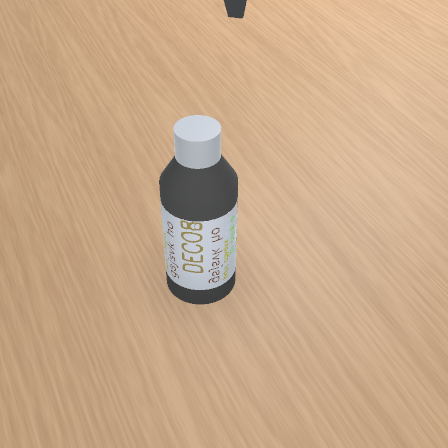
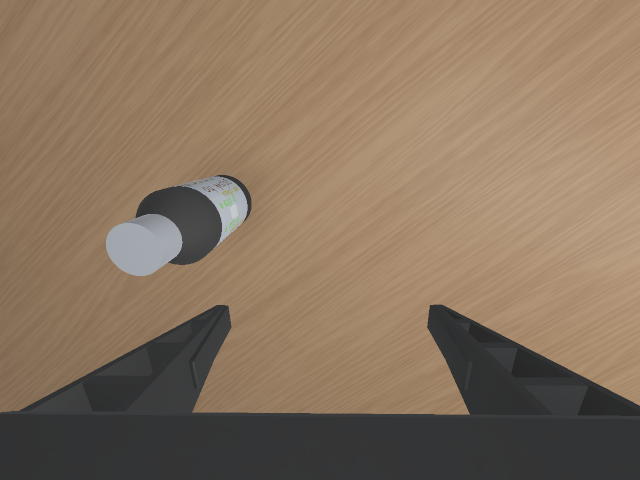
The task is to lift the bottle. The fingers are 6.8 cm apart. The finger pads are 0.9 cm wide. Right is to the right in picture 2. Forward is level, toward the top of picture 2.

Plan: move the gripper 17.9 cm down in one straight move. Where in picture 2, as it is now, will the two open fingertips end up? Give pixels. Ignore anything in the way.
(291, 208) and (362, 207)

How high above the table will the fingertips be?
-0.7 cm

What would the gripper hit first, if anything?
The table

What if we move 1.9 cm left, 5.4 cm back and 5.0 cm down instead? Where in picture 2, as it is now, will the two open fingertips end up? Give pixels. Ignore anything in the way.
(235, 346) and (352, 346)

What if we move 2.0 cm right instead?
(288, 316) and (488, 315)
